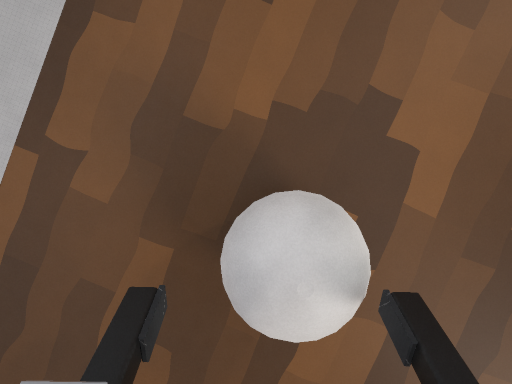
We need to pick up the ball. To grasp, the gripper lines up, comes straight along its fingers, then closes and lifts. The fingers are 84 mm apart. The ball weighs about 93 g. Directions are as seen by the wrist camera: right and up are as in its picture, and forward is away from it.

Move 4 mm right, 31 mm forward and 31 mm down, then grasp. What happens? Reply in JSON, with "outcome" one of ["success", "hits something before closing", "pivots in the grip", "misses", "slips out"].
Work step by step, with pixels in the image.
Open fingertips: (193, 339) and (364, 342)
Their height above the table: 26 mm
Way in: clear.
Between the pads: nothing. They close 3 mm to the side of it.
Answer: {"outcome": "misses"}

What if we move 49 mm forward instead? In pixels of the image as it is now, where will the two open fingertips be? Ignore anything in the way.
(190, 266) and (345, 270)

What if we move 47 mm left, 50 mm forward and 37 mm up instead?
(105, 198) and (259, 201)

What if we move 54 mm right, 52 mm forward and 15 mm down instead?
(290, 293) and (441, 296)

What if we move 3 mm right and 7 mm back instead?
(167, 302) and (394, 306)
